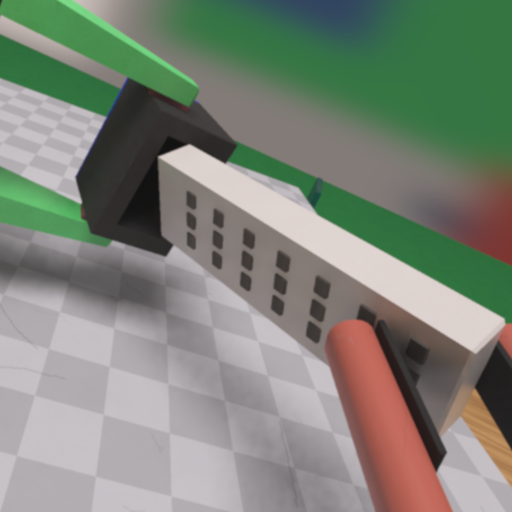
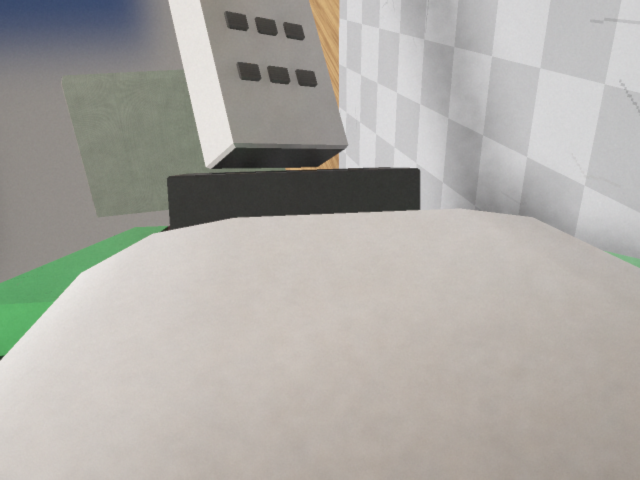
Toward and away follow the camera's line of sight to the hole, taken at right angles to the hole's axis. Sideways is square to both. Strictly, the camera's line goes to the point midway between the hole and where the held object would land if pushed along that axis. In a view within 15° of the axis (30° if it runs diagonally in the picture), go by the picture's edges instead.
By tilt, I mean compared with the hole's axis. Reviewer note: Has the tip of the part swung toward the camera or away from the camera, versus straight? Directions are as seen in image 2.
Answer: The tip has swung 18° toward the camera.
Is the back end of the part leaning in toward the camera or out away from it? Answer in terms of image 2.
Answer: away
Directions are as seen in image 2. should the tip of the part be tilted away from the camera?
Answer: yes
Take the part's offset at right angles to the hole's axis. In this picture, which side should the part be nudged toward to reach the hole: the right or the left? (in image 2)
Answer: It should be nudged toward the right.
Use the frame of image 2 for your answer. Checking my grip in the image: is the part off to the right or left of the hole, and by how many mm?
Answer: Left, 2.4 mm
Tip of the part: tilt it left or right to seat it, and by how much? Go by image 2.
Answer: Left by 11°
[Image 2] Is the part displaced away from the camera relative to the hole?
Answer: Yes
